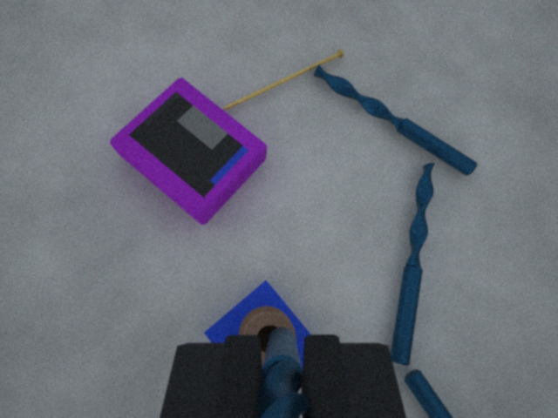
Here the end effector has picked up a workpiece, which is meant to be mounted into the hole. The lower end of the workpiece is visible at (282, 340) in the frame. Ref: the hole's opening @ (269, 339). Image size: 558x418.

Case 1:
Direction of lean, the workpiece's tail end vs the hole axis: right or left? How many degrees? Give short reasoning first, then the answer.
Leading end at (282, 340)
50 mm back along its center line: (282, 388)
If it were straight, that would be at (306, 362)
The difference has a component of 23.9 px left
At about 5.52 px/mm, that's 23.9 / 5.52 = 4.3 mm
Its tail end leans asin(4.3 / 50) = 5° that way, so its leading end points right
Answer: left, 5 degrees

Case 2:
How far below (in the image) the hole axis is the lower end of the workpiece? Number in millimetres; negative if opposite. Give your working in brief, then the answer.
Leading end at (282, 340), hole at (269, 339)
Gap along the axis ≈ 3.2 mm
Pushed straight in, it lands at (281, 339)
Its miss has a component of 0.6 px down in the image
Scale that way ≈ 3.3 px/mm
Offset = 0.6 / 3.3 = 0.2 mm
Answer: 0.2

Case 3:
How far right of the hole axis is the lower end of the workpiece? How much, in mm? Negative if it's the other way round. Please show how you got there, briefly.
Leading end at (282, 340), hole at (269, 339)
Gap along the axis ≈ 3.2 mm
Pushed straight in, it lands at (281, 339)
Its miss has a component of 11.4 px right
Scale that way ≈ 3.11 px/mm
Offset = 11.4 / 3.11 = 3.7 mm
Answer: 3.7

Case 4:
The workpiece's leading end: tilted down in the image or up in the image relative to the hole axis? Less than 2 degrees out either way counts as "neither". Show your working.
Leading end at (282, 340)
50 mm back along its center line: (282, 388)
If it were straight, that would be at (306, 362)
The difference has a component of 26.6 px down in the image
At about 6.03 px/mm, that's 26.6 / 6.03 = 4.4 mm
Its tail end leans asin(4.4 / 50) = 5° that way, so its leading end points up in the image
Answer: up
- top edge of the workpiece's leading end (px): (282, 329)
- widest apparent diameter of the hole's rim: 29 px
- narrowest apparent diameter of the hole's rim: 27 px
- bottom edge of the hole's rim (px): (269, 353)
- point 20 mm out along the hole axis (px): (273, 344)
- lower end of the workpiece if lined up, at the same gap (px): (270, 339)
